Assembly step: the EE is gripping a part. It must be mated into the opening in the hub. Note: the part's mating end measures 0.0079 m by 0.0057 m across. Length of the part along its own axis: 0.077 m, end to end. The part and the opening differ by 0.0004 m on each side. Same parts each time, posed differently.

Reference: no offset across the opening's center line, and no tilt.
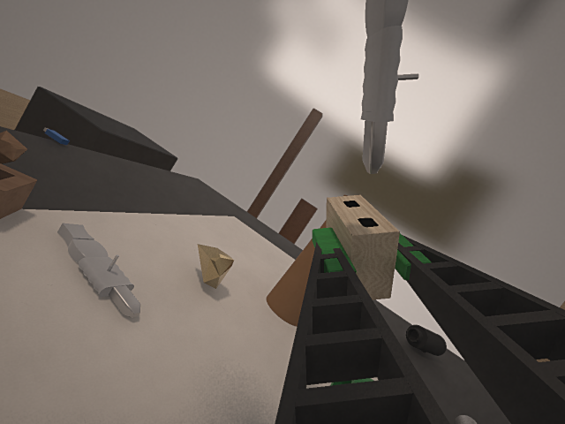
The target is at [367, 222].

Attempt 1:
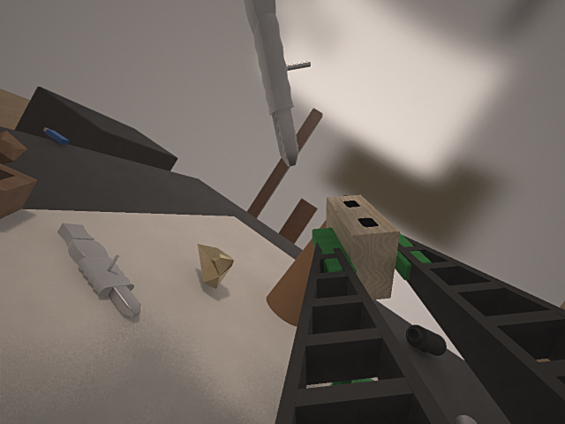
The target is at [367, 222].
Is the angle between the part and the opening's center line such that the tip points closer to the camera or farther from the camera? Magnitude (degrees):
Closer, 5.6°
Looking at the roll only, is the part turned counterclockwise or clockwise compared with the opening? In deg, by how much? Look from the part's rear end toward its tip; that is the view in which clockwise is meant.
Counterclockwise, 8.9°
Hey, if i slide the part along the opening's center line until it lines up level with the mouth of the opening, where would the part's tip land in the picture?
[294, 229]
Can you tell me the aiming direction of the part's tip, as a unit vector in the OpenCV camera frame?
[0.21, 0.94, 0.27]

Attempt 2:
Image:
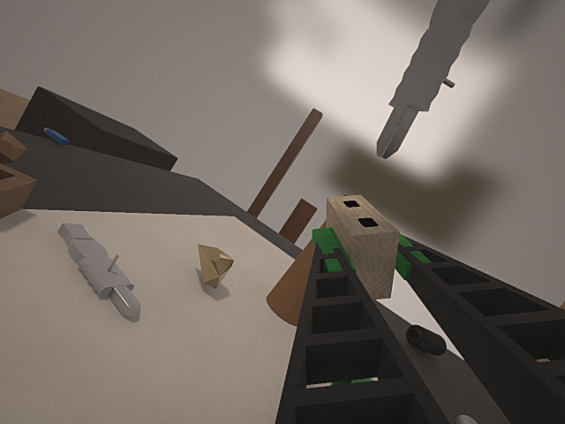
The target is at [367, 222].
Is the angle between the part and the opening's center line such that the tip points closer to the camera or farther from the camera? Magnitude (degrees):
Closer, 12.3°
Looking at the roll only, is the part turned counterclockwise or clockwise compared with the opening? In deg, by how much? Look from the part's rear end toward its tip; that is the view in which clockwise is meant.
Counterclockwise, 9.0°
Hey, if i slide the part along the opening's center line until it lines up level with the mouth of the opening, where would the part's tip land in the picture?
[375, 219]
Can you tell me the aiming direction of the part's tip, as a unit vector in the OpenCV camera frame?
[-0.37, 0.88, 0.31]

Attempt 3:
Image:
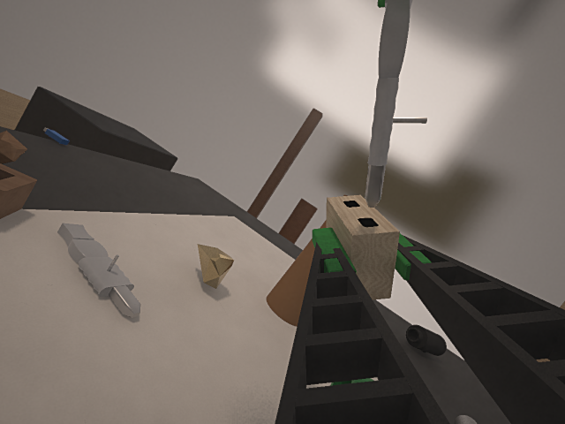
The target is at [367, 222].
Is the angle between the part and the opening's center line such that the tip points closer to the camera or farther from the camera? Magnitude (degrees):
Farther, 3.8°
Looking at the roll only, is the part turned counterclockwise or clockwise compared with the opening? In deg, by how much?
Clockwise, 24.9°
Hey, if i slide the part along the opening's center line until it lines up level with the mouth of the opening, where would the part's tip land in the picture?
[370, 224]
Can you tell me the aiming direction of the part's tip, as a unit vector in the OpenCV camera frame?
[0.04, 0.89, 0.46]

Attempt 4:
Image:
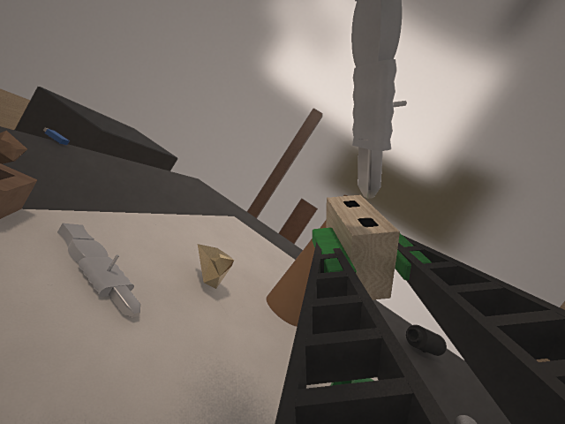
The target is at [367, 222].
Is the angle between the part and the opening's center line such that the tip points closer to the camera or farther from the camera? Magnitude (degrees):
Farther, 1.0°
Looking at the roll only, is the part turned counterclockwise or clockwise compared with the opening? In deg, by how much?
Counterclockwise, 12.0°
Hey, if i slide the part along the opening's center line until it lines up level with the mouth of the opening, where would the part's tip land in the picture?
[366, 225]
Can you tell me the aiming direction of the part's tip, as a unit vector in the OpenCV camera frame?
[0.10, 0.91, 0.40]
